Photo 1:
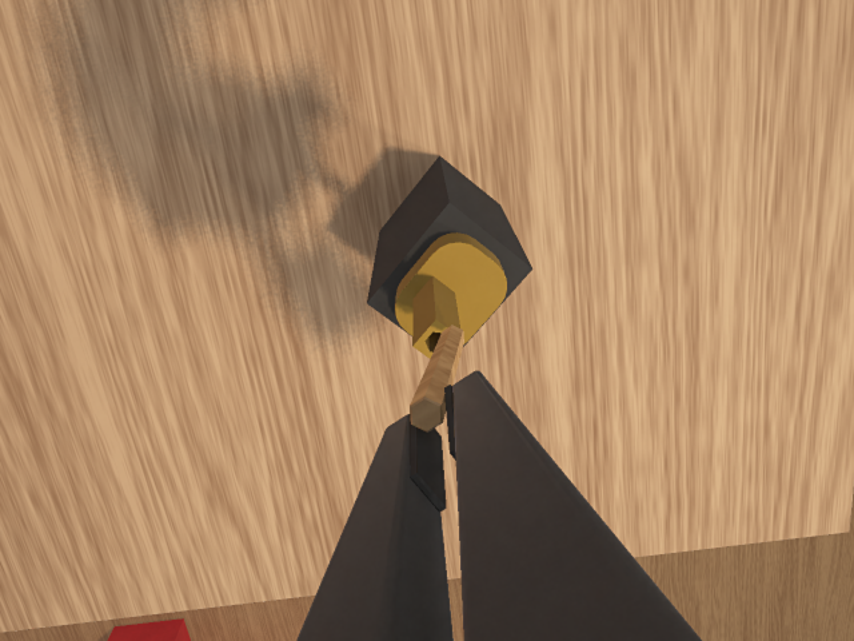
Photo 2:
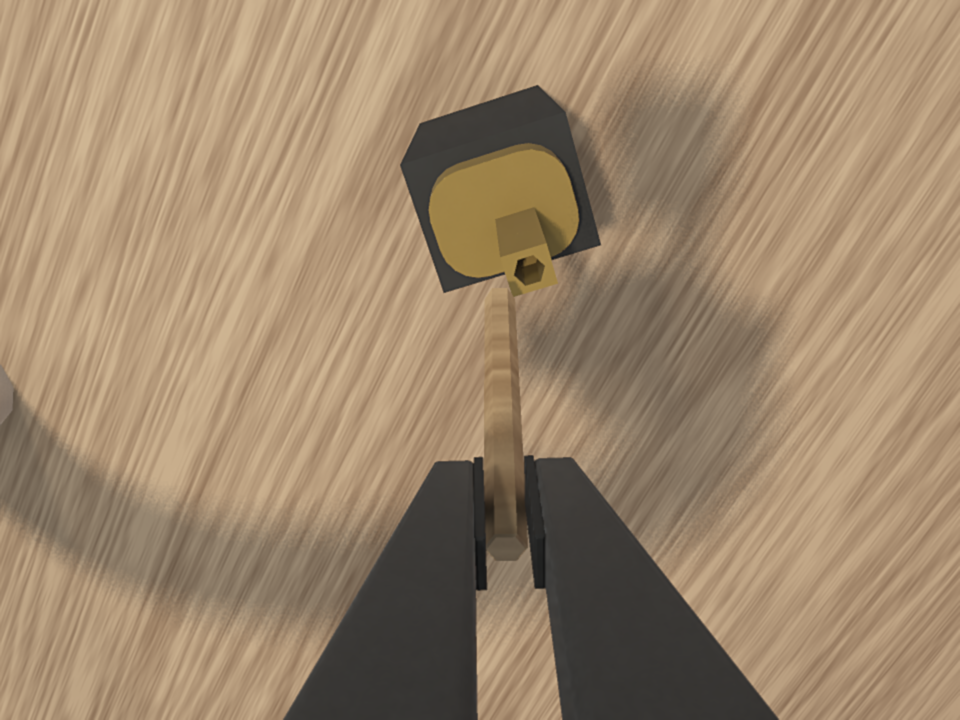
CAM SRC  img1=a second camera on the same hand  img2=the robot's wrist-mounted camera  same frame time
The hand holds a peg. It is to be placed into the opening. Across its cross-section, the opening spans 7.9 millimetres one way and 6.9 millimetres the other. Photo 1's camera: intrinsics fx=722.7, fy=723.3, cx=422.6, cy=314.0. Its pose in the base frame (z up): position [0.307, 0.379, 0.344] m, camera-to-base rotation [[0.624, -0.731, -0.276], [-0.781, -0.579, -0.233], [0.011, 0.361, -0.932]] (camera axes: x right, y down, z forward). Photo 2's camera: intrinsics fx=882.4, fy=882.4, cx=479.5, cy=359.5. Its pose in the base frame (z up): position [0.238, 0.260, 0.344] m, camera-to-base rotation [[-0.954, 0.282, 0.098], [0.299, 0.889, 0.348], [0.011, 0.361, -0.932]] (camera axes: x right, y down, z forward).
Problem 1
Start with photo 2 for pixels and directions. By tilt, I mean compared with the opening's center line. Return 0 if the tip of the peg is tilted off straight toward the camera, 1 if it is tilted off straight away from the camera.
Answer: 0
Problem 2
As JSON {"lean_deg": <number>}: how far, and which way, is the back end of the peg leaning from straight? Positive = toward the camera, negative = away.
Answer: {"lean_deg": -13}
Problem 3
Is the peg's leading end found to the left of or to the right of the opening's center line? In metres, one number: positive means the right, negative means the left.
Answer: -0.0080
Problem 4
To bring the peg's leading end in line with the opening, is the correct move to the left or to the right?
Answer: right
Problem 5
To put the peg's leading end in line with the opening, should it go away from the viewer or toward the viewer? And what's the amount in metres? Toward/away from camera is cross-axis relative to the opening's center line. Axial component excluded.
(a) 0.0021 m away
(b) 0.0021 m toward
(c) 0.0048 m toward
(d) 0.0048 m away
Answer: b
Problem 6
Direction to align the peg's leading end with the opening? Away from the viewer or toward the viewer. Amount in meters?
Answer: toward, 0.0021 m
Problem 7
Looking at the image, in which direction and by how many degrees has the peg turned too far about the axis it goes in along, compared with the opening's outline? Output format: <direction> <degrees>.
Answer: clockwise 16
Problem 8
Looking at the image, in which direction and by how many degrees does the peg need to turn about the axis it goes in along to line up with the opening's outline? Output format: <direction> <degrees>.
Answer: counterclockwise 16
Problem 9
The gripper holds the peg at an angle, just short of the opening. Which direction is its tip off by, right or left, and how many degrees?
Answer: Right, 3 degrees
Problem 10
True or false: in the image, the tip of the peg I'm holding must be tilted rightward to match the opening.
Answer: False
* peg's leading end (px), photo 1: (453, 336)
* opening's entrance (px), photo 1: (437, 342)
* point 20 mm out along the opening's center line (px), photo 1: (439, 370)
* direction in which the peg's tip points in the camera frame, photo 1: [0.11, -0.16, 0.98]
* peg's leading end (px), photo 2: (499, 298)
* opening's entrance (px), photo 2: (529, 270)
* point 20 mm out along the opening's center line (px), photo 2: (535, 294)
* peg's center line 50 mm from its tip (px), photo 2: (503, 437)
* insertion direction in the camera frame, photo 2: [-0.01, -0.36, 0.93]
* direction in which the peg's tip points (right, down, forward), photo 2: [0.01, -0.57, 0.82]
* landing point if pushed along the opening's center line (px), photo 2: (498, 284)
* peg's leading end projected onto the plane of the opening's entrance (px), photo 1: (451, 321)
